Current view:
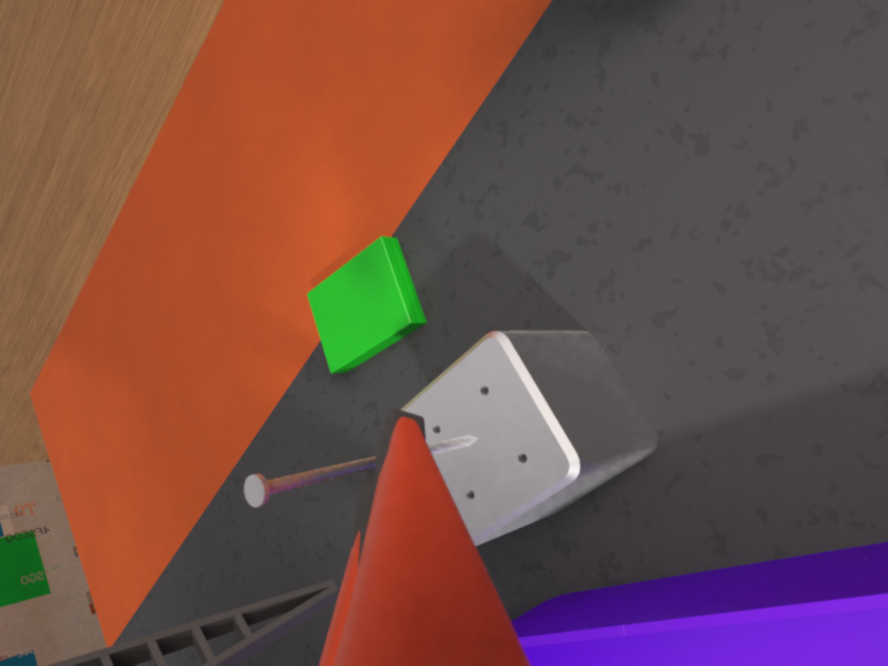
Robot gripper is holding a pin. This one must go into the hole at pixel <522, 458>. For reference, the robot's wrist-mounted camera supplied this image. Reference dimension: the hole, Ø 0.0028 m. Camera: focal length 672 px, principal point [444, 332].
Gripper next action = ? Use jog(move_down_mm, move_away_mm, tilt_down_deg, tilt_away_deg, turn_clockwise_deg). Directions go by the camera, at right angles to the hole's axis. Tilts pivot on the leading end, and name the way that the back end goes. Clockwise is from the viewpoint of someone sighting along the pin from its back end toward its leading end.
jog(7.2, 2.6, -1, 2, 0)
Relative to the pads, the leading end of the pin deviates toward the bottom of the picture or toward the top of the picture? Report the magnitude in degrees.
1° down
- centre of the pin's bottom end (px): [477, 438]
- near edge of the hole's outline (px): [526, 457]
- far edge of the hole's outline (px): [518, 459]
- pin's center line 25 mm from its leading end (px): [409, 454]
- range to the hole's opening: 17.8 cm
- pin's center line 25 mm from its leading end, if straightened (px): [404, 453]
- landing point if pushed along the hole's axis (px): [523, 428]
